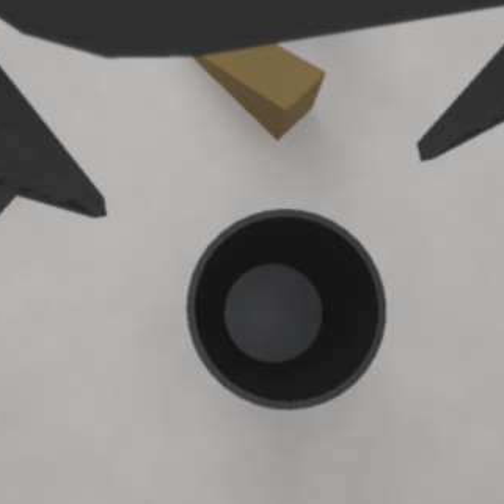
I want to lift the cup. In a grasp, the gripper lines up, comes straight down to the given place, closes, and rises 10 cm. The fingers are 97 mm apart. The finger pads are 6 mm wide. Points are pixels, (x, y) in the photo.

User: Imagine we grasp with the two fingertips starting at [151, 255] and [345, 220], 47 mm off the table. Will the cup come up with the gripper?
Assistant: No
